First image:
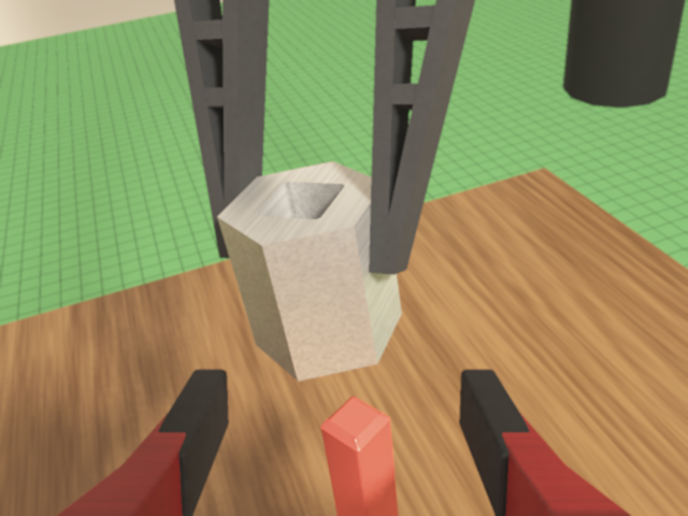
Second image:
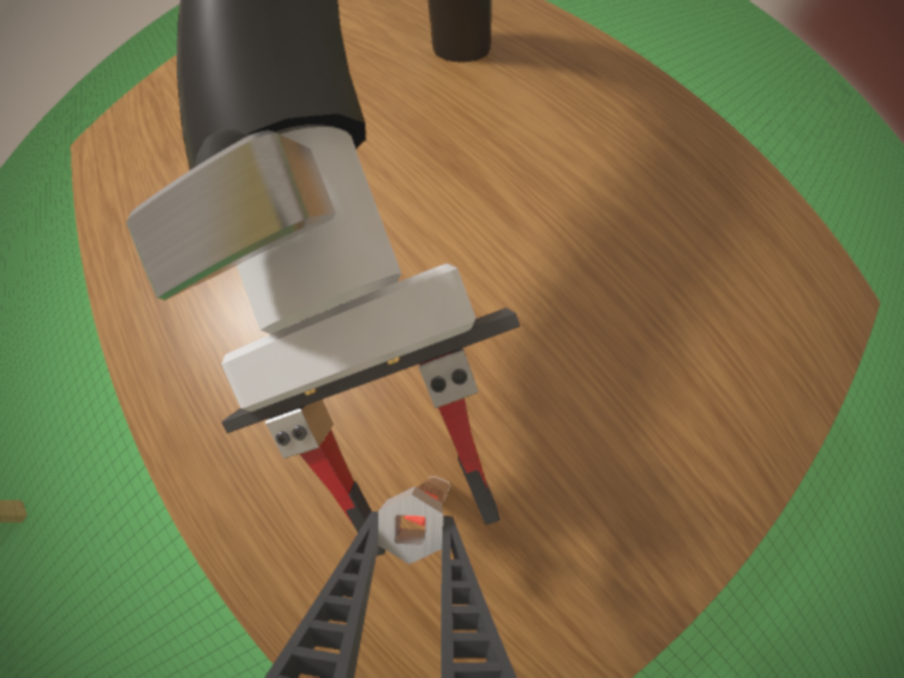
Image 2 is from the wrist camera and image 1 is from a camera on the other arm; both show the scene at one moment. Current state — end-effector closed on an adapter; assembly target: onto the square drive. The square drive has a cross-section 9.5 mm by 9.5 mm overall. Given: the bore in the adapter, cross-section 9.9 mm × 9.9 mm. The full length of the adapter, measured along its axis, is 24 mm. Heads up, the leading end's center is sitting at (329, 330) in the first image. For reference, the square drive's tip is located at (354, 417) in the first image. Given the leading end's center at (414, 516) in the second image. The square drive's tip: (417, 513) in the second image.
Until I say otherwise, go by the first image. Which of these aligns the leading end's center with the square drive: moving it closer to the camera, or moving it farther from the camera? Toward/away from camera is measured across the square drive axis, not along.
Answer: farther

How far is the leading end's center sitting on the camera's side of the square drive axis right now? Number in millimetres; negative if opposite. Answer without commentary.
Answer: +1.8

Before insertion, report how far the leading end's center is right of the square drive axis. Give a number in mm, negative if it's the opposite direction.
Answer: -2.1

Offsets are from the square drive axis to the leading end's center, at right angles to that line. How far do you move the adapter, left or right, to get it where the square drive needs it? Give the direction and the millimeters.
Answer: 2.1 mm right

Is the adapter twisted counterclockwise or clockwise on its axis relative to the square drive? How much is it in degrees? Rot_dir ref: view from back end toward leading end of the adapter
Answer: 20° counterclockwise

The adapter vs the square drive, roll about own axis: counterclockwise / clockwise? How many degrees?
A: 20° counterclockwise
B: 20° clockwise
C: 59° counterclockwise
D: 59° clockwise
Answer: A

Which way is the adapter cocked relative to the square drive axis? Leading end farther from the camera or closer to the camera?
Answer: closer
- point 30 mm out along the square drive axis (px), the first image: (337, 290)
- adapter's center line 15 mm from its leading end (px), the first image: (312, 252)
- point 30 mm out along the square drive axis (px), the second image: (408, 525)
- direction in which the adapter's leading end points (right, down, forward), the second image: [-0.04, 0.25, 0.97]
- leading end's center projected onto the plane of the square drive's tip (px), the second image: (420, 508)
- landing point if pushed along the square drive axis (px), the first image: (344, 426)
